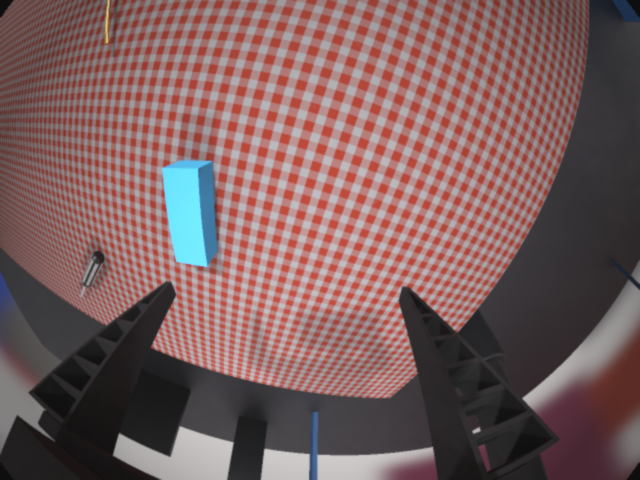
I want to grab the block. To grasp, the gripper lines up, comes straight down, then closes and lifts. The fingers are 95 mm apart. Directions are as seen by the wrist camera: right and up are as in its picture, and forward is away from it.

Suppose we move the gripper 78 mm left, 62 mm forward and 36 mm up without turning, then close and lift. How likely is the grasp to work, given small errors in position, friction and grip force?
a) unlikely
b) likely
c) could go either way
c
